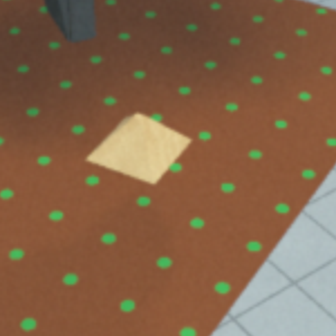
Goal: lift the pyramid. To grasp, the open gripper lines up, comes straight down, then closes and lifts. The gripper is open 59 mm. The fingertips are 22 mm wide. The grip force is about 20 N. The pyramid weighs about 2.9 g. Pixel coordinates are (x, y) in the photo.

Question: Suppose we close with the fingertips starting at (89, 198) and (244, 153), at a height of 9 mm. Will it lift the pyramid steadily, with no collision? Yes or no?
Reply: No
